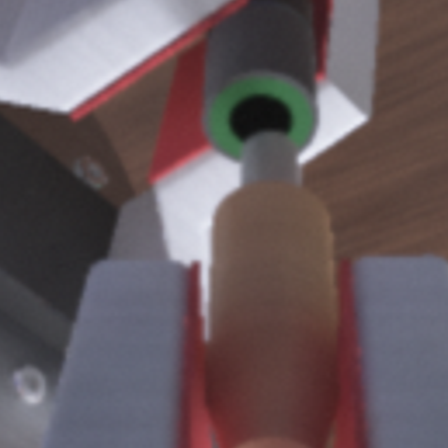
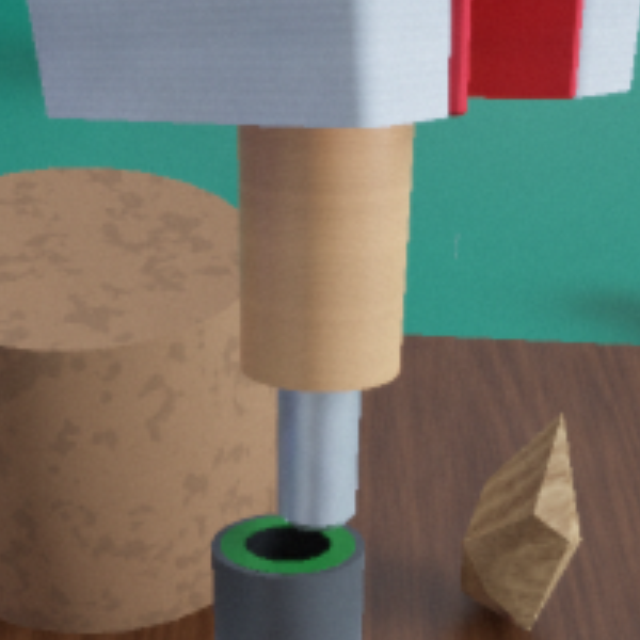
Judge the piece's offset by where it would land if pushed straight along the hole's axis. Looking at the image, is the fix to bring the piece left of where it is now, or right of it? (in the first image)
The fix is to bring it left.
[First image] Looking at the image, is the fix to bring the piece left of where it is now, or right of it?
The fix is to bring it left.
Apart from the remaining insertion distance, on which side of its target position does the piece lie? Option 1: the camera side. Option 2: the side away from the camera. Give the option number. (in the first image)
2
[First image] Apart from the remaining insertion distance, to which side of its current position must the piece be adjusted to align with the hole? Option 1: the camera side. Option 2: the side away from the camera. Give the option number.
1
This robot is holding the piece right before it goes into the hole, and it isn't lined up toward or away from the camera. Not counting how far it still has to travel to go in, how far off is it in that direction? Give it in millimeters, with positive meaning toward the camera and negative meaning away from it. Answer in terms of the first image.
-1.9 mm
